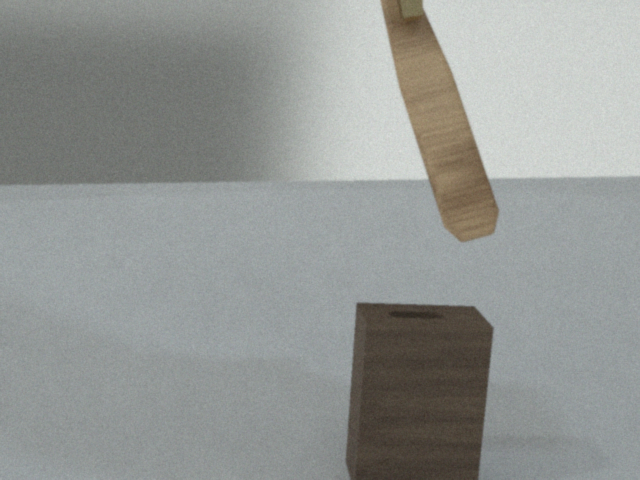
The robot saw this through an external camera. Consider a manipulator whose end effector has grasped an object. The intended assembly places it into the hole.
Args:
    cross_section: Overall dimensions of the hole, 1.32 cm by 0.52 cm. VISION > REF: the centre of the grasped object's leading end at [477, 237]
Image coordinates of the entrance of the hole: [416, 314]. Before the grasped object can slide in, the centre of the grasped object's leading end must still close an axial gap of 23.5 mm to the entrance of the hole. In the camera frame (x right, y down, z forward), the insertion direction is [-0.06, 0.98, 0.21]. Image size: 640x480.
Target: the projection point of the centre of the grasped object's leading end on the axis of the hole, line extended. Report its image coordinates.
[424, 215]

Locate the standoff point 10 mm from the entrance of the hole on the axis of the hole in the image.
[419, 273]

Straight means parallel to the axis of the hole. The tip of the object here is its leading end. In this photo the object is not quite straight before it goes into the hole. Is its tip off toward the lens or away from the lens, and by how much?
Toward the lens, 23°

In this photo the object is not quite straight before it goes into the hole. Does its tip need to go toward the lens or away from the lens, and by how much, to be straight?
Away from the lens, 23°

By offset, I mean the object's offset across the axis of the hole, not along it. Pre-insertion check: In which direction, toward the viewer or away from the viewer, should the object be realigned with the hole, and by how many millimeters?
Away from the viewer, 20.9 mm

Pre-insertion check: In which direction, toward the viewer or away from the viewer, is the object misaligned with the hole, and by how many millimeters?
Toward the viewer, 20.9 mm

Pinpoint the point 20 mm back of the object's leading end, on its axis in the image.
[448, 147]

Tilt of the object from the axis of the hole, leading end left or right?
right

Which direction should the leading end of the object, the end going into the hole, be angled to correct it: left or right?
left

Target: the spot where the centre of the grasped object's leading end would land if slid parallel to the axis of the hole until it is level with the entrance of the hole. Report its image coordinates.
[467, 348]

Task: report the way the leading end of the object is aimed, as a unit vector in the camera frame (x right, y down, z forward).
[0.27, 0.93, -0.23]

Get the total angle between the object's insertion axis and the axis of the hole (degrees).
32
